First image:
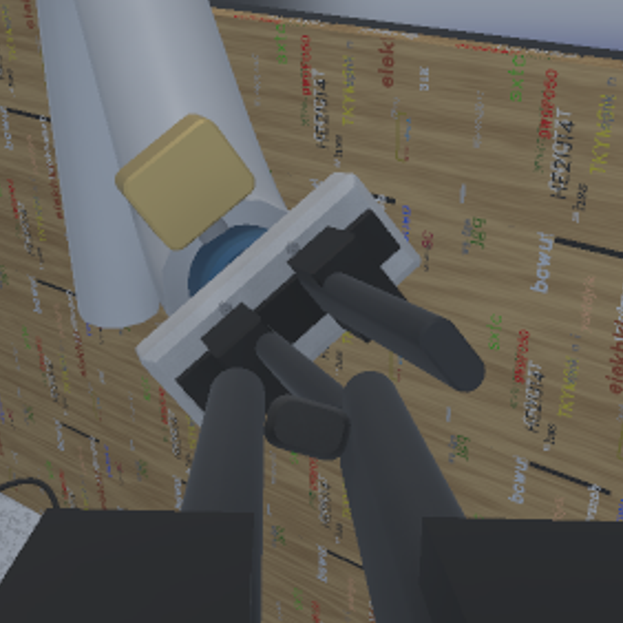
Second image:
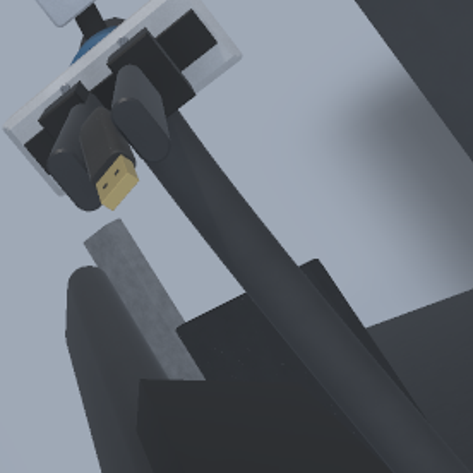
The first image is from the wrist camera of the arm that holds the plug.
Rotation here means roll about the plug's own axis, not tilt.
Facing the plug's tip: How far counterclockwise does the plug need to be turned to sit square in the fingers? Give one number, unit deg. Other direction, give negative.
-14
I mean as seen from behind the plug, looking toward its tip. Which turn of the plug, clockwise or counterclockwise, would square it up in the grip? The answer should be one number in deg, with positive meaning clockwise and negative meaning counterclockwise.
-14
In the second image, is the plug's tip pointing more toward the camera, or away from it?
toward
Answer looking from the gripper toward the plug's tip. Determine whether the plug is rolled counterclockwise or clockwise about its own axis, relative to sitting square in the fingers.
clockwise
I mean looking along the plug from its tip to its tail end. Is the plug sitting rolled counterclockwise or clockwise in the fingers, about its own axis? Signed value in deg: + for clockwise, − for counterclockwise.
-14
